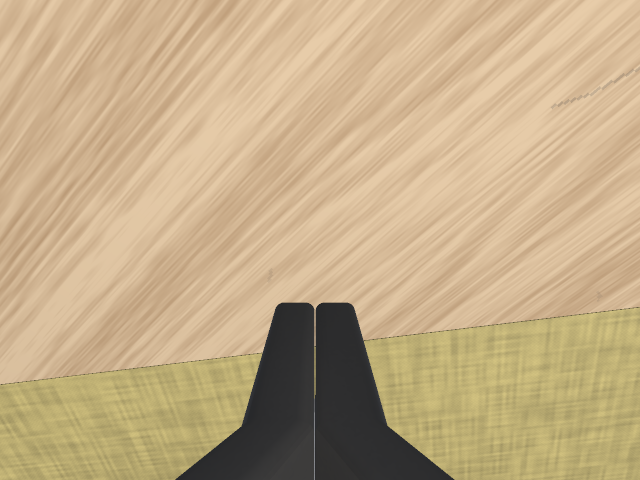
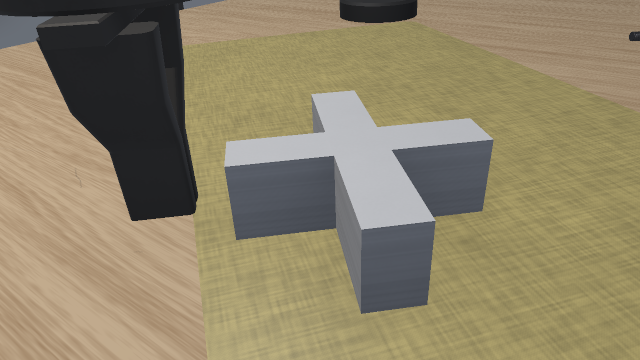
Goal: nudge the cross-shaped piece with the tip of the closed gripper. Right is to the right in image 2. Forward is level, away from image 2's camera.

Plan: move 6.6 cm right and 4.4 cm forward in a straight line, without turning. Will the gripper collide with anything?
Yes.
